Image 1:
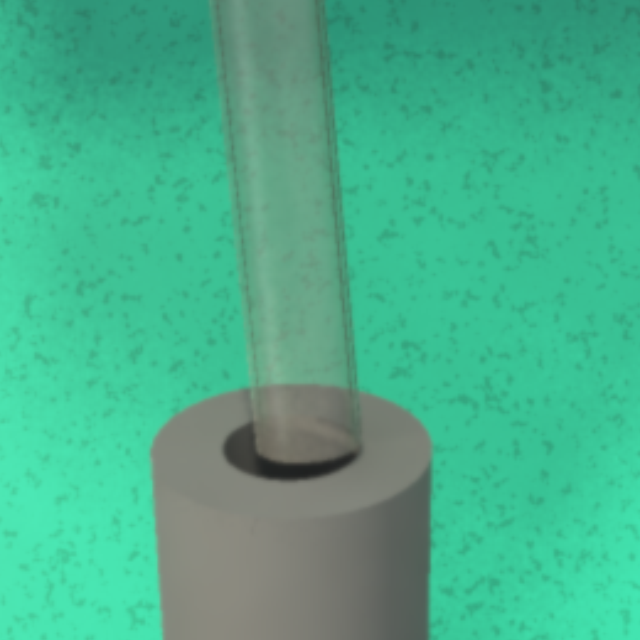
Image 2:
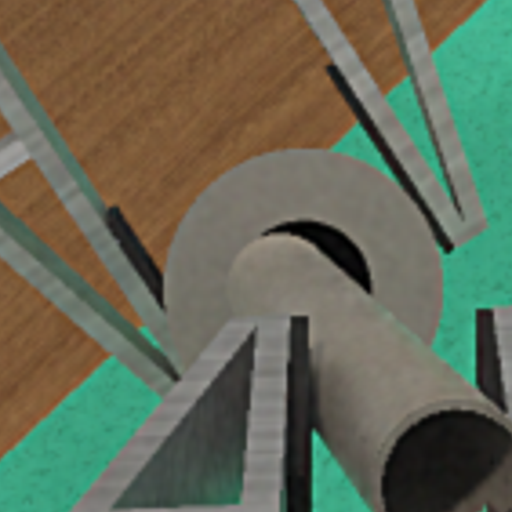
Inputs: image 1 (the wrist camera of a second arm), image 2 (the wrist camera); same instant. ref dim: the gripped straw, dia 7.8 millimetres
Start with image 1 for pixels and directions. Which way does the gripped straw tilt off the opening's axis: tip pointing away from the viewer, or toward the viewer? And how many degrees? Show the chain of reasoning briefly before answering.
If it were straight, the gripped straw would be seen about 61° from end-on
It's seen about 70° from end-on
Its rear end leans 70 - 61 = 9° away from the viewer, so its tip points toward the viewer
Answer: toward, 9 deg
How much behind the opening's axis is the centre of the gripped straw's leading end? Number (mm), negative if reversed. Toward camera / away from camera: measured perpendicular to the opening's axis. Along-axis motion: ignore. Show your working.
Tip at [309, 443], opening at [291, 446]
Gap along the axis ≈ 0.8 mm
Pushed straight in, it lands at [310, 453]
Its miss has a component of 7.2 px toward the viewer
Scale that way ≈ 6.52 px/mm
Offset = 7.2 / 6.52 = 1.1 mm
Answer: -1.1
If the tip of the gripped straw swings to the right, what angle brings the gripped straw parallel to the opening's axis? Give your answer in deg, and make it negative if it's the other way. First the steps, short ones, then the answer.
Tip at [309, 443]
30 mm back along its center line: [269, 29]
If it were straight, that would be at [302, 42]
The difference has a component of 32.0 px to the left
At about 14.98 px/mm, that's 32.0 / 14.98 = 2.1 mm
Its rear end leans asin(2.1 / 30) = 4° that way, so its tip points to the right
Answer: -4
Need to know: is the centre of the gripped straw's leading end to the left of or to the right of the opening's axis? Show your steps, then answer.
Tip at [309, 443], opening at [291, 446]
Gap along the axis ≈ 0.8 mm
Pushed straight in, it lands at [310, 453]
Its miss has a component of 18.6 px to the right
Scale that way ≈ 13.56 px/mm
Offset = 18.6 / 13.56 = 1.4 mm
Answer: right
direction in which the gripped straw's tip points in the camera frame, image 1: [0.09, 0.93, 0.35]
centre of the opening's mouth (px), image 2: [303, 288]
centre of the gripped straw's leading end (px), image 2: [279, 286]
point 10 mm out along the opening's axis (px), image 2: [298, 291]
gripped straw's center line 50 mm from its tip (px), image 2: [367, 385]
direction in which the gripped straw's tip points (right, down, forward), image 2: [-0.15, 0.02, 0.99]
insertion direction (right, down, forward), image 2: [-0.01, 0.12, 0.99]
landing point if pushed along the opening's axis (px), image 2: [280, 286]
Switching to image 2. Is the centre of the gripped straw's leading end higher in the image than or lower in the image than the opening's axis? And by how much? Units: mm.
higher, 0.2 mm
